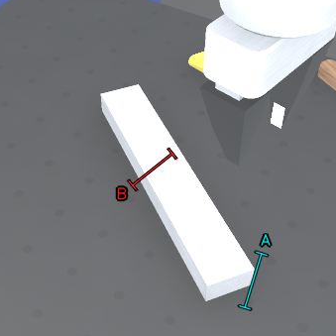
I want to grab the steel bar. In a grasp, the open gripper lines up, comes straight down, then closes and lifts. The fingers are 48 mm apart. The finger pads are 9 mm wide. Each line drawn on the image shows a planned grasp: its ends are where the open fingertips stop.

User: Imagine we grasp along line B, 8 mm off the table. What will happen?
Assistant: A finger hits the steel bar on the way in.
